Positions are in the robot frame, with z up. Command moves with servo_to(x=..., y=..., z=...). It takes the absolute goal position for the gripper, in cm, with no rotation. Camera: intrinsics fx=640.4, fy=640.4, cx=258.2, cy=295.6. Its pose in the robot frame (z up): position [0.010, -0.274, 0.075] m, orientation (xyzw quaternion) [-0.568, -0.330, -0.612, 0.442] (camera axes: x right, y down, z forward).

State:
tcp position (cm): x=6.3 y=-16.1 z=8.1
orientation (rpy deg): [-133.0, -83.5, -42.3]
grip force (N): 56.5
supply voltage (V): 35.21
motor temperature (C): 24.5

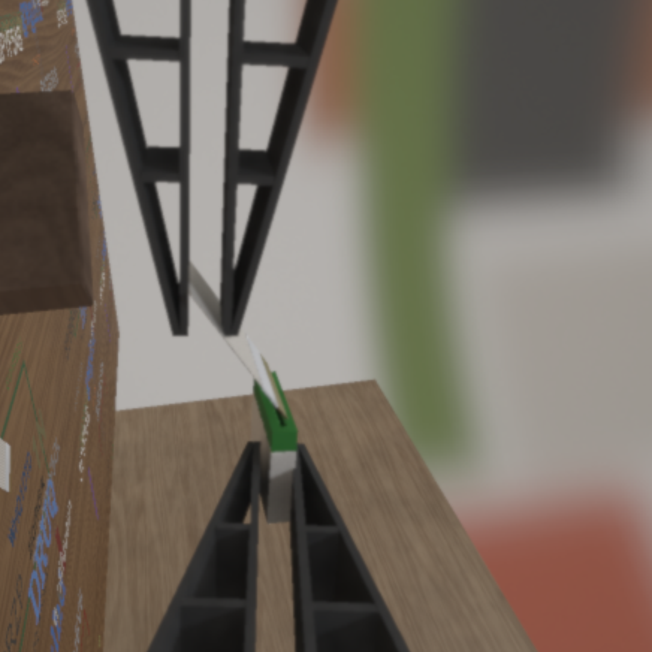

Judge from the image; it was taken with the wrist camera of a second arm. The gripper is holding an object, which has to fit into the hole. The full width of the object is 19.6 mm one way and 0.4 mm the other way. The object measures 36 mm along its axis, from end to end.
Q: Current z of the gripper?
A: 8.1
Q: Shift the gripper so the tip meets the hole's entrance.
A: servo_to(x=6.6, y=-15.9, z=8.1)
